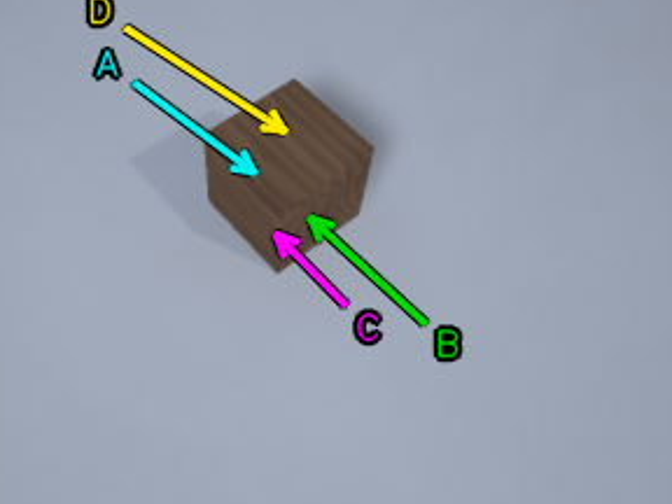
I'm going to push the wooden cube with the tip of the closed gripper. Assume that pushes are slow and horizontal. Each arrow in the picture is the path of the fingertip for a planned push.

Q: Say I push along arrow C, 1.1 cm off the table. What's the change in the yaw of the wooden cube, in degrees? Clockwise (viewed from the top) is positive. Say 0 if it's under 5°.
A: 14
